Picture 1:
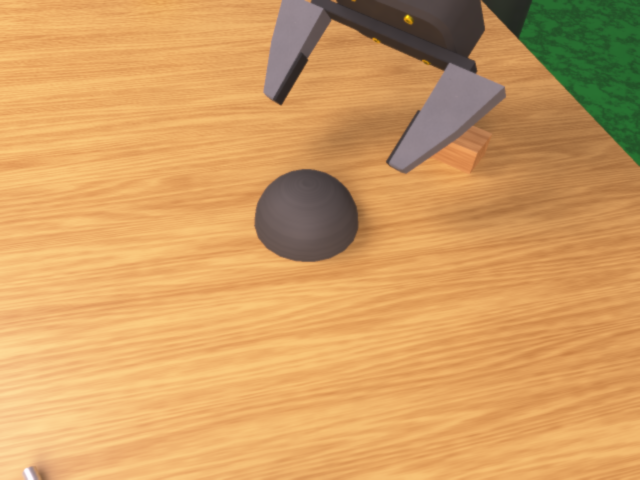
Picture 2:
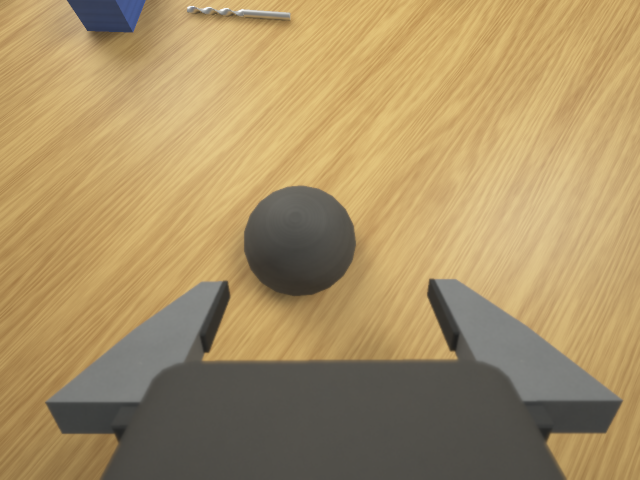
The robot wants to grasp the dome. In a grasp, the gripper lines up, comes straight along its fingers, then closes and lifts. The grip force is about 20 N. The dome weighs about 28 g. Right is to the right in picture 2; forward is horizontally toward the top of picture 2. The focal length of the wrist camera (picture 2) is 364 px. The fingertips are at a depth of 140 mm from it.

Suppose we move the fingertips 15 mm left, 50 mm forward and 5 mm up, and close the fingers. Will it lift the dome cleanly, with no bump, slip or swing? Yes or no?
No

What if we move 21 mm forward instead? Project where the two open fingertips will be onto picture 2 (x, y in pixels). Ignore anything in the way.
(234, 237) and (421, 235)

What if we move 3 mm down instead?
(231, 290) and (425, 288)

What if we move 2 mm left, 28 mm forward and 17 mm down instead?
(240, 238) and (406, 236)

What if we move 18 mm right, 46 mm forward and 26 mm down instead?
(287, 212) and (440, 210)

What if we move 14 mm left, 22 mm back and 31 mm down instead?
(210, 355) and (383, 354)

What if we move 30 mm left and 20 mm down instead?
(173, 300) and (346, 299)
